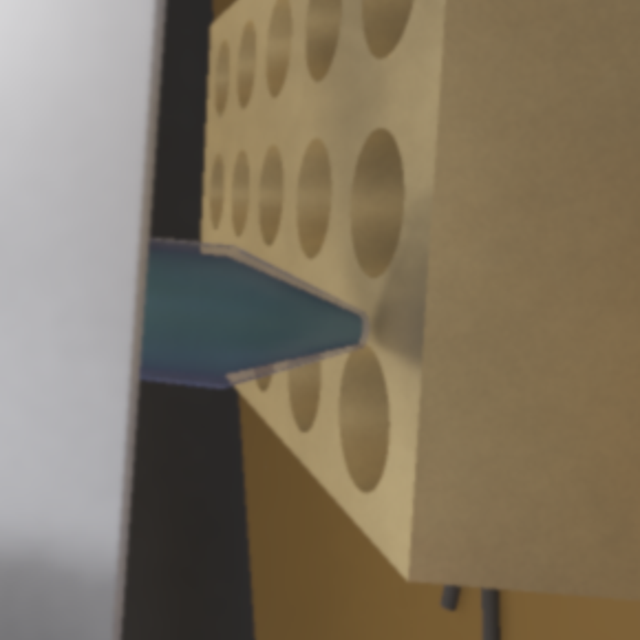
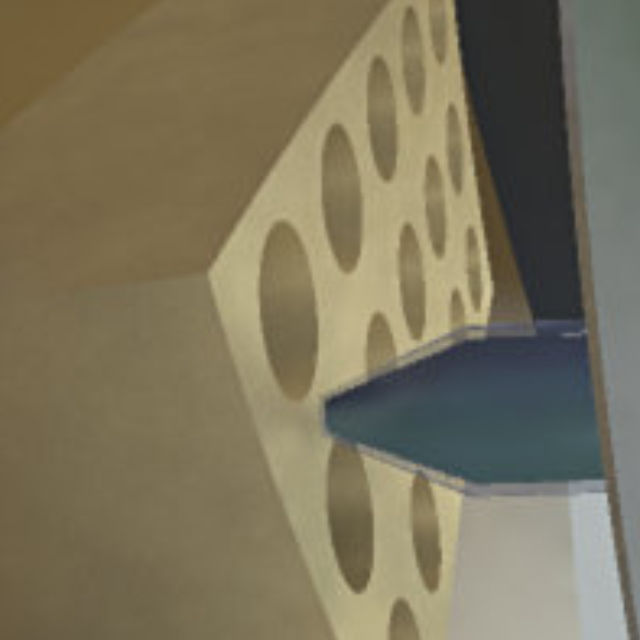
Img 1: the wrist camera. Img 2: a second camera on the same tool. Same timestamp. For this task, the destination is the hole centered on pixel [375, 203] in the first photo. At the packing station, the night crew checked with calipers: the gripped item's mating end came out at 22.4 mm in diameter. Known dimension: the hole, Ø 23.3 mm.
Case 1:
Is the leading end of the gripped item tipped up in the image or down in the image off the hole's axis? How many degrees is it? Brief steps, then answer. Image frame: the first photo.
Leading end at [362, 330]
20 mm back along its center line: [227, 316]
If it were straight, that would be at [226, 324]
The difference has a component of 7.7 px up in the image
At about 6.38 px/mm, that's 7.7 / 6.38 = 1.2 mm
Its back end leans asin(1.2 / 20) = 3° that way, so its leading end points down in the image
Final answer: 3° down
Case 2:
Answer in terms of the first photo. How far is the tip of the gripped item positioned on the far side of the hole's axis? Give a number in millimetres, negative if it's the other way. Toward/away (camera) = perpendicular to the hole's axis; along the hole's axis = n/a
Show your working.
The first photo: leading end at [362, 330], hole at [375, 203]
The second photo: leading end at [324, 415], hole at [351, 512]
Let g be the gap along the axis, d the offset away from the first photo's camera, and s the offset downward in the first photo
s ≈ 19.6 mm
In the first photo it looks 0.8 mm out along the axis: 0.95 g + 0.32 d - 0.02 s = 0.8
In the second photo it looks -12.9 mm across the axis (down is positive): -0.7 d - 0.71 s = -12.9
Solving: g = 1.7 mm, d = -1.5 mm
Final answer: -1.5
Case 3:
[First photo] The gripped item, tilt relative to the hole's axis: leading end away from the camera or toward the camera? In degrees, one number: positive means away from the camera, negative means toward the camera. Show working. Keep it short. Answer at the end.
If it were straight, the gripped item would be seen about 72° from end-on
It's seen about 71° from end-on
Its back end leans 72 - 71 = 1° toward the camera, so its leading end points away from the camera
Final answer: +1
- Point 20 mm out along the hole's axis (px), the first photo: [240, 199]
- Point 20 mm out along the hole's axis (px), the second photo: [482, 501]
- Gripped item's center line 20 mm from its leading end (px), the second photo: [467, 411]
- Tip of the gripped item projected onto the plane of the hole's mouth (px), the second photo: [312, 417]
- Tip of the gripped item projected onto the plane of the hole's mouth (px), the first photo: [375, 330]
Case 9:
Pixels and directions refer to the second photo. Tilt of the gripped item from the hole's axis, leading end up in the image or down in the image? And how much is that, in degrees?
3° up
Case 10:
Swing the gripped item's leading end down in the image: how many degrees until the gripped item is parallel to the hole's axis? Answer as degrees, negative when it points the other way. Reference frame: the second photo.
+3
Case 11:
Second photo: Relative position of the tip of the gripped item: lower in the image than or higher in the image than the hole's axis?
Higher
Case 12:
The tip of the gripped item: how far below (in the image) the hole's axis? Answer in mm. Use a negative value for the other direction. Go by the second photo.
-13.5
